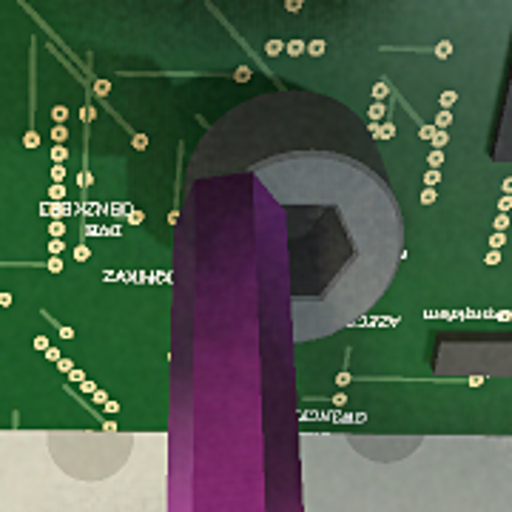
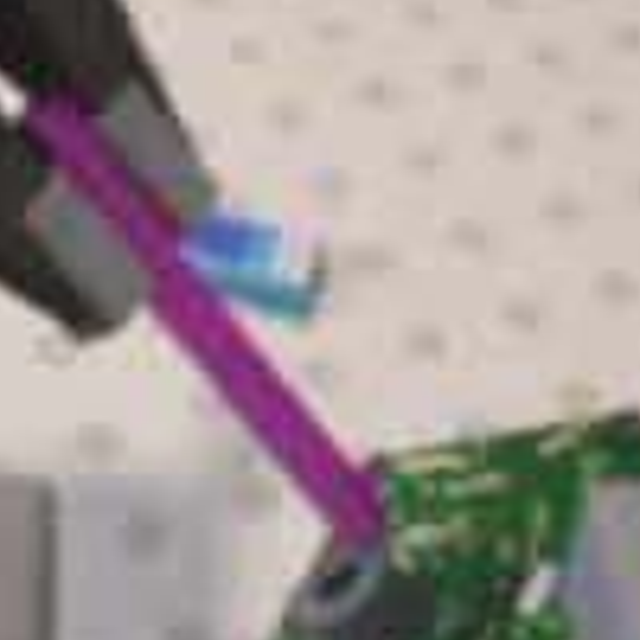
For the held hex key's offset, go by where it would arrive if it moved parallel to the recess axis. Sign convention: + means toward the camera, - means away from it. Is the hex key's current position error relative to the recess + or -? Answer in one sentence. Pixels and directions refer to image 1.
The error is +.

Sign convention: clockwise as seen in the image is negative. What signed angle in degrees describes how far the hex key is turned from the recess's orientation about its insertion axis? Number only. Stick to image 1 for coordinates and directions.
12

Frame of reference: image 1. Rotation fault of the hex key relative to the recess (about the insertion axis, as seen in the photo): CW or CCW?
CCW

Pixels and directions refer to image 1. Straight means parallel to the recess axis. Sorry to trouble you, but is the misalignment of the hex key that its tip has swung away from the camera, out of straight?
No

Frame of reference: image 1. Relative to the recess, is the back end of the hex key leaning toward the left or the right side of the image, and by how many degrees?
Toward the left side, 5 degrees

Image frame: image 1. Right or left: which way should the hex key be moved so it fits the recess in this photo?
right

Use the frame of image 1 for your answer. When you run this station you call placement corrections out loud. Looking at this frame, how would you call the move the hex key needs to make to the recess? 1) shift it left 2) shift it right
2
